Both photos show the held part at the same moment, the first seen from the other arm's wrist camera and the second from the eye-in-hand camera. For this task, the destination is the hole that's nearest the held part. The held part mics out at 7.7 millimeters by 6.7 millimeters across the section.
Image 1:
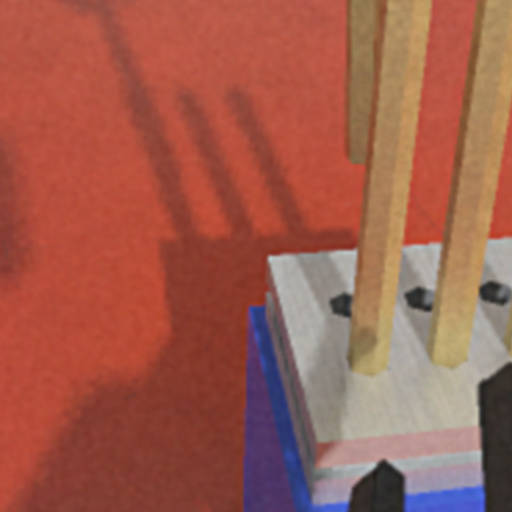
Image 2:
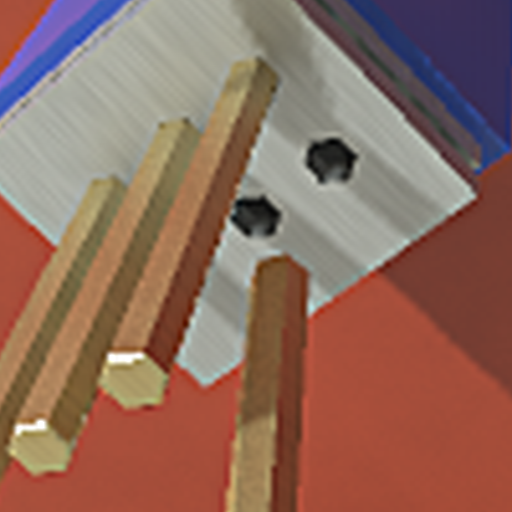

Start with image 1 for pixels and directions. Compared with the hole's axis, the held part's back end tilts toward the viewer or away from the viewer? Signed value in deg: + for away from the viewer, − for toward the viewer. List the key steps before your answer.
If it were straight, the held part would be seen about 58° from end-on
It's seen about 65° from end-on
Its back end leans 65 - 58 = 7° away from the viewer, so its tip points toward the viewer
=> +7
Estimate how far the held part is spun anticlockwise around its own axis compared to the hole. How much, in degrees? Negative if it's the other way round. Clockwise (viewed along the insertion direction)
+1
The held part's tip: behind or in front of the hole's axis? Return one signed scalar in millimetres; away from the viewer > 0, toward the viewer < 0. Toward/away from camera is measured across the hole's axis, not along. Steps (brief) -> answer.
Image 1: tip at (365, 158), hole at (348, 305)
Image 2: tip at (279, 275), hole at (330, 160)
Let g be the gap along the axis, d the offset away from image 1's camera, and s the offset to the right in image 1
s ≈ 0.6 mm
In image 1 it looks 25.6 mm out along the axis: 0.77 g + 0.63 d = 25.6
In image 2 it looks -2.2 mm across the axis (right is positive): 0.64 d - 0.77 s = -2.2
Solving: g = 35.5 mm, d = -2.7 mm
=> -2.7
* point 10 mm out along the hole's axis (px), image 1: (351, 264)
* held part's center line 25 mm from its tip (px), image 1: (368, 19)
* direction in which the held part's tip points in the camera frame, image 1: [0.00, 0.89, 0.45]
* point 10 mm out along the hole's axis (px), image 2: (321, 194)
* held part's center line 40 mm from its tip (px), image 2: (262, 501)
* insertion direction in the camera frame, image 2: [0.26, -0.56, 0.78]
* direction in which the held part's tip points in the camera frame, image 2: [0.14, -0.63, 0.76]
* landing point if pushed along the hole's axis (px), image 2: (317, 146)
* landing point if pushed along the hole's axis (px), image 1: (350, 314)
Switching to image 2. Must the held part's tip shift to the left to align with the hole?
no
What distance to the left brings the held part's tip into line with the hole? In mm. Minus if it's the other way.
-2.3
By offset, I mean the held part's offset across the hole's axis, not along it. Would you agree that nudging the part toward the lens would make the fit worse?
Yes
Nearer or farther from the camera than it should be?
nearer
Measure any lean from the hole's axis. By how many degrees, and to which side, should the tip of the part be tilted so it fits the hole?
7° to the right
